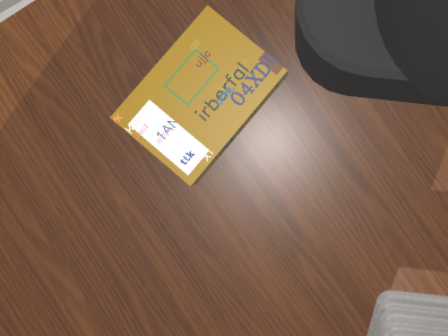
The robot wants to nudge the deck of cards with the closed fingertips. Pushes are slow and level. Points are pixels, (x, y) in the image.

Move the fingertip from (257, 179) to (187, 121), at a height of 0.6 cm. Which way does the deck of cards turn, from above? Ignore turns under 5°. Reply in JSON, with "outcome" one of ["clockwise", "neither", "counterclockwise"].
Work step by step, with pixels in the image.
In the image, it goes mostly left.
The center of mass is at (201, 95).
The push's line passes below the center of mass.
Pushing left, below the center of mass, turns it clockwise.
Answer: {"outcome": "clockwise"}
